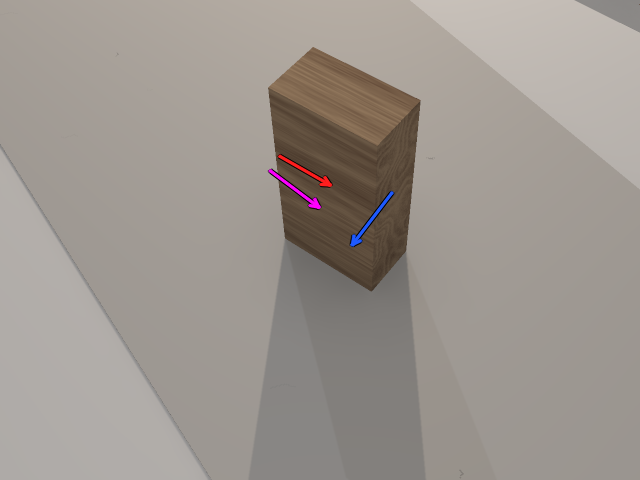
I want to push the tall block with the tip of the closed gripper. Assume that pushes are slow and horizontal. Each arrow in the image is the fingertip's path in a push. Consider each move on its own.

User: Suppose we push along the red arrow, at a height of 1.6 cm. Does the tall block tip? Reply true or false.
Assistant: false

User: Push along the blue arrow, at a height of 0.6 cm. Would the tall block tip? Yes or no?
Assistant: No
